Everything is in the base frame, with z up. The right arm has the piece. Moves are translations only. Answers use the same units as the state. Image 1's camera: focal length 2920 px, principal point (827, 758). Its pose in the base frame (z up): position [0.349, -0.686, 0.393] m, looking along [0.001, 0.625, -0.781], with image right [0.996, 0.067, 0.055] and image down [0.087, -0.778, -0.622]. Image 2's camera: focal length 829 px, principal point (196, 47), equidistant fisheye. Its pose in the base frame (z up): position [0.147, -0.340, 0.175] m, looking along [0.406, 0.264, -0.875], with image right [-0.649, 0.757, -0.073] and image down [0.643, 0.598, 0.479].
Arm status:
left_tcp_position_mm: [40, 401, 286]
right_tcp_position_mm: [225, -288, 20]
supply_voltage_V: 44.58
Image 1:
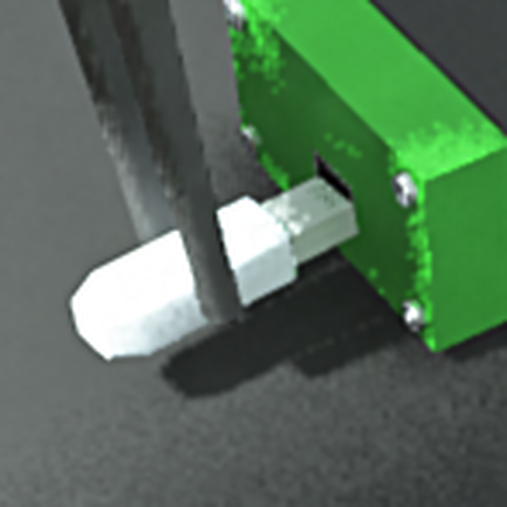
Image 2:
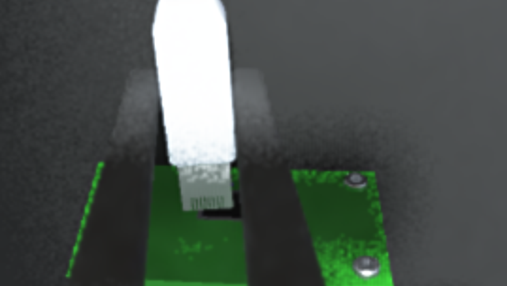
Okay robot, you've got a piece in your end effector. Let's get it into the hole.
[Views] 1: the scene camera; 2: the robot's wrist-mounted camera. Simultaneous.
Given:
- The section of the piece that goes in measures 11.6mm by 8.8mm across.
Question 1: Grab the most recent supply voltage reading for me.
44.58 V
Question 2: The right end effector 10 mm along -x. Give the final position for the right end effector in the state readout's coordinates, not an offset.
[215, -288, 20]
